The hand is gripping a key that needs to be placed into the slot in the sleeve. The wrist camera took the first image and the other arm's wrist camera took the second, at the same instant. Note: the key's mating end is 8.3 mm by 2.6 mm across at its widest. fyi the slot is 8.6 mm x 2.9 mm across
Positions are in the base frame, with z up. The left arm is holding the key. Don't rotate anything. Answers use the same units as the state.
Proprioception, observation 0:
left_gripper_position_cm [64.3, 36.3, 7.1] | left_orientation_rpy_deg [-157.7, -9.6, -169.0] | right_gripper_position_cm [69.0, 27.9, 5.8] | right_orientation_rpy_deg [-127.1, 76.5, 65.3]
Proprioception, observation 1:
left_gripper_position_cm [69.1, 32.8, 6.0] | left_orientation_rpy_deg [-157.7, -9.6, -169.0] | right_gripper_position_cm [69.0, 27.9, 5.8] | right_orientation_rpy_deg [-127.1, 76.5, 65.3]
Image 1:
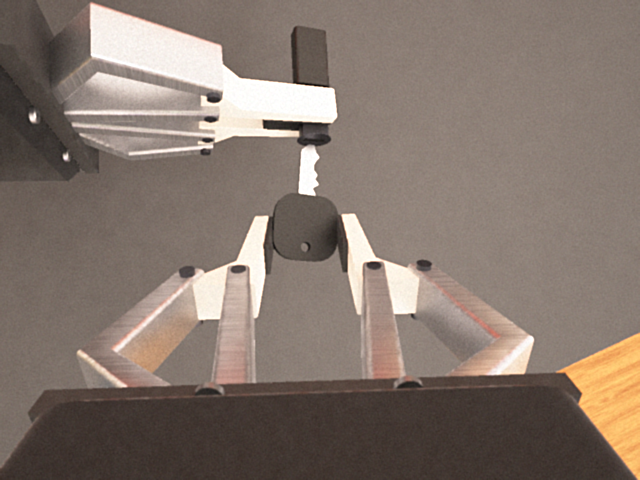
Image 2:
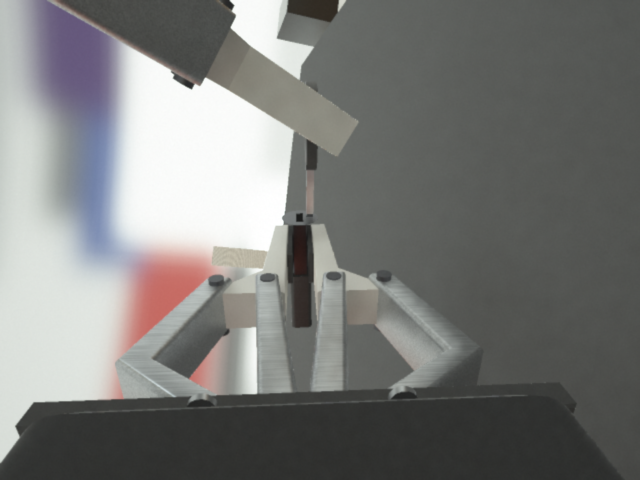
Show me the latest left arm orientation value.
[-157.7, -9.6, -169.0]

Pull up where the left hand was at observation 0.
[64.3, 36.3, 7.1]
